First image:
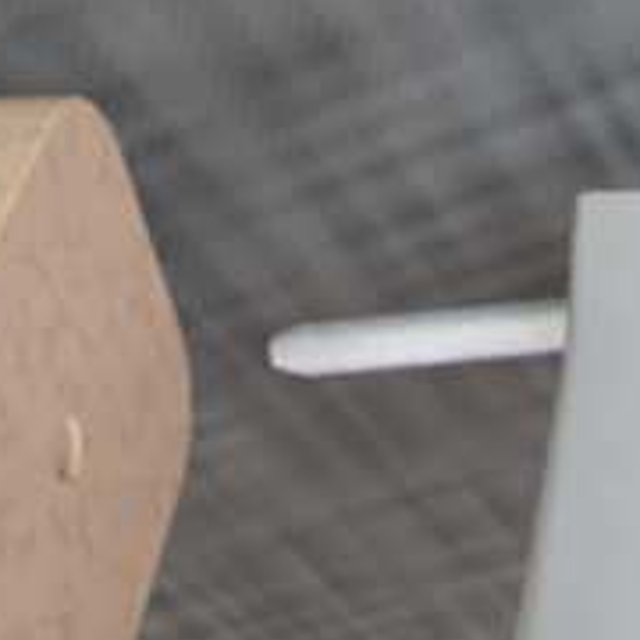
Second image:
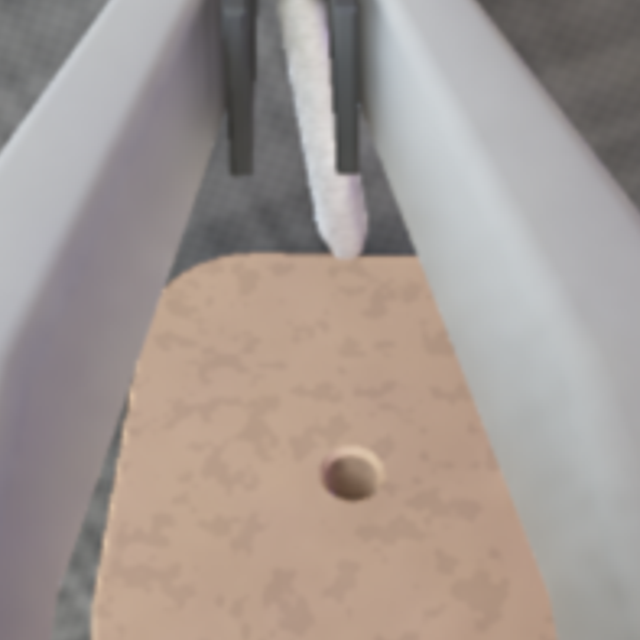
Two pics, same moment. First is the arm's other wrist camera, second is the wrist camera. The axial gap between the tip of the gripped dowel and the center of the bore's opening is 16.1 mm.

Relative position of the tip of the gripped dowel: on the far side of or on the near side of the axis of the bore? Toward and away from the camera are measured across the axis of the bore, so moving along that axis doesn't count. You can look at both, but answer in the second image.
far side

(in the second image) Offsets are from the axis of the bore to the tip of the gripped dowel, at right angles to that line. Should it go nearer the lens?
Yes

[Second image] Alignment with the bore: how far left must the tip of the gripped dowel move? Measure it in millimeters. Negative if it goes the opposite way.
-0.2

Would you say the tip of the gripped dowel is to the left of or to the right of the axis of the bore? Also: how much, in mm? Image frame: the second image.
0.2 mm left

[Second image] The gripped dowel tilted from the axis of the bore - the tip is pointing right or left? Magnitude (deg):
8° right

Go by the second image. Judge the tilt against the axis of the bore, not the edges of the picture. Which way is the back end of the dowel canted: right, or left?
It's canted left.
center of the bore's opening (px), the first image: [67, 448]
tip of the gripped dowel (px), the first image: [276, 352]
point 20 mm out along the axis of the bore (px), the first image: [299, 448]
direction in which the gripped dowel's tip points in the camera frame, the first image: [-0.98, 0.09, 0.15]
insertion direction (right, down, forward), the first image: [-1.00, 0.00, 0.05]
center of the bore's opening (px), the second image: [352, 473]
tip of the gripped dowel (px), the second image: [347, 248]
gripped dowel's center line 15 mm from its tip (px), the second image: [324, 118]
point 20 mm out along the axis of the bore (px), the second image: [350, 303]
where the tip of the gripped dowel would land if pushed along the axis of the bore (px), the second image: [348, 377]
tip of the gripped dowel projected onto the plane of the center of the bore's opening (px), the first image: [101, 353]
